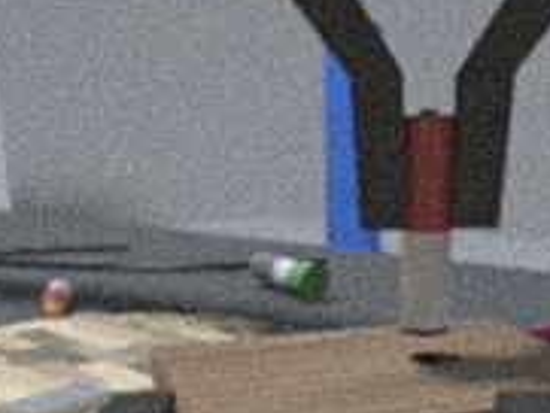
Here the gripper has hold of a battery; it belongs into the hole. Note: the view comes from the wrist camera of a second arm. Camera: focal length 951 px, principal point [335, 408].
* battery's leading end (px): [424, 331]
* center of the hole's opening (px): [434, 358]
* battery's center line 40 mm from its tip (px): [428, 135]
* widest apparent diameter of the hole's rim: 52 px
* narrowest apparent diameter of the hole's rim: 13 px
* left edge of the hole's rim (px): [408, 357]
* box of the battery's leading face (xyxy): [400, 325, 448, 336]
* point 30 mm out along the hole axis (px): [437, 216]
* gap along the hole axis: 6.1 mm
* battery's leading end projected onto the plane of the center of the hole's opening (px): [424, 358]

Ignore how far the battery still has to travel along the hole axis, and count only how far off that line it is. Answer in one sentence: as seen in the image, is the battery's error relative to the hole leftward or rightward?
Its error is leftward.

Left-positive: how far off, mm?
2.2 mm

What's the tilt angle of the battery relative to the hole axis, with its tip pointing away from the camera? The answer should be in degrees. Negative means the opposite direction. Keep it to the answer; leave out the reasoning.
1

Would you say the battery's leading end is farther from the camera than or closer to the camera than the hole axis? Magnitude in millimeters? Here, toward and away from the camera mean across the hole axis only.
Unclear from this view: somewhere between 3.0 mm closer and 8.0 mm farther. I'd look again from closer, or from another side.
